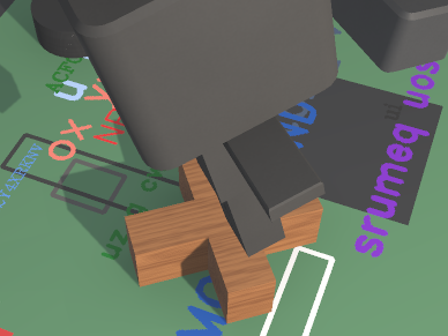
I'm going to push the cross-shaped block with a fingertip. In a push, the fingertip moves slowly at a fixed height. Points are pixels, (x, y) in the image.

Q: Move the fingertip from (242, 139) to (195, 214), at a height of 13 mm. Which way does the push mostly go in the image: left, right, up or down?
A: down

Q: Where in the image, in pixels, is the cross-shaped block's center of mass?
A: (223, 229)

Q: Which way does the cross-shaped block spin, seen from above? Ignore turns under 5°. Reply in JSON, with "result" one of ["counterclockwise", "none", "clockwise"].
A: {"result": "counterclockwise"}
